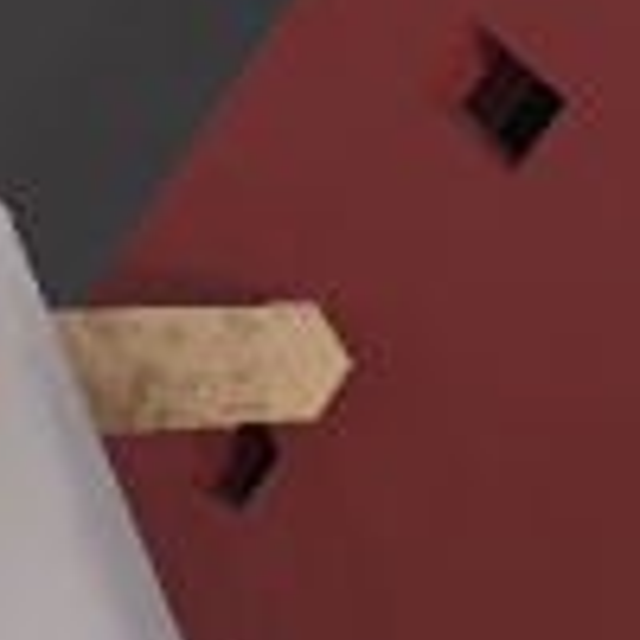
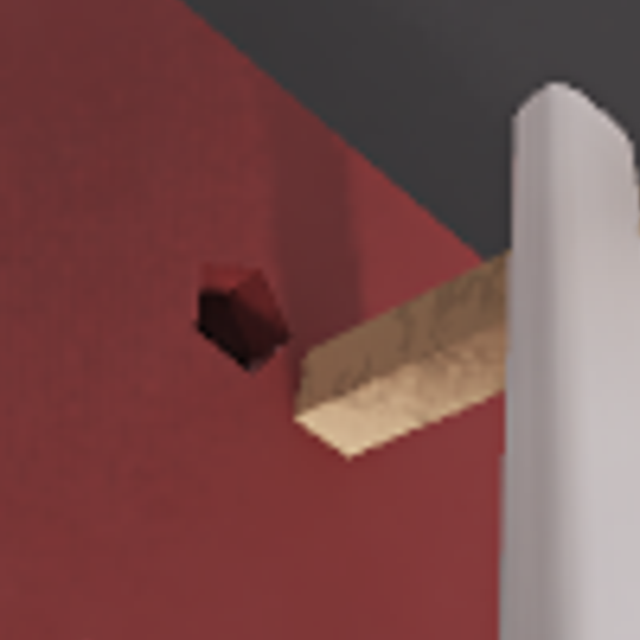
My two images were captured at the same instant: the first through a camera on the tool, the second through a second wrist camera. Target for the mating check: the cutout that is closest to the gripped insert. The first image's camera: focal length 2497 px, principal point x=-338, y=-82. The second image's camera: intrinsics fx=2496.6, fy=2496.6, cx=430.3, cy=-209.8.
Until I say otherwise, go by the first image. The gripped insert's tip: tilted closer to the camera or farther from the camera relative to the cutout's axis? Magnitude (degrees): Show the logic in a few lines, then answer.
Tip at x=303, y=359
20 mm back along its center line: x=117, y=368
If it were straight, that would be at x=84, y=293
The difference has a component of 41.1 px closer to the camera
At about 11.09 px/mm, that's 41.1 / 11.09 = 3.7 mm
Its rear end leans asin(3.7 / 20) = 11° that way, so its tip points farther from the camera
So: 11 degrees farther

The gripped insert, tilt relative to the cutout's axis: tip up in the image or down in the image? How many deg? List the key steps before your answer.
Tip at x=303, y=359
20 mm back along its center line: x=117, y=368
If it were straight, that would be at x=84, y=293
The difference has a component of 63.7 px down in the image
At about 16.22 px/mm, that's 63.7 / 16.22 = 3.9 mm
Its rear end leans asin(3.9 / 20) = 11° that way, so its tip points up in the image
So: 11 degrees up

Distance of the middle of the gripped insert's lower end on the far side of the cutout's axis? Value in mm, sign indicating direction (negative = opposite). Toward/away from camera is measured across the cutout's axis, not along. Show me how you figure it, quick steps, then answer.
The first image: tip at x=303, y=359, cutout at x=232, y=449
The second image: tip at x=338, y=399, cutout at x=241, y=314
Let g be the gap along the axis, d the offset away from the first image's camera, and s the offset downward in the first image
s ≈ -7.1 mm
In the first image it looks -3.2 mm out along the axis: 0.7 g + 0.72 d + 0.02 s = -3.2
In the second image it looks 8.4 mm across the axis (down is positive): -0.81 d - 0.59 s = 8.4
Solving: g = 1.0 mm, d = -5.2 mm
So: -5.2
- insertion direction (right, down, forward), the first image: [0.81, 0.30, 0.50]
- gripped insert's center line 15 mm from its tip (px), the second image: x=446, y=350
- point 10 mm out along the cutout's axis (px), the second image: x=331, y=256
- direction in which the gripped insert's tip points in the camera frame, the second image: [-0.49, 0.40, 0.78]
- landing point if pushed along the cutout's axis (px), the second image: x=329, y=405
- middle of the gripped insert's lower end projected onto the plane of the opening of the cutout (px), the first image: x=313, y=363
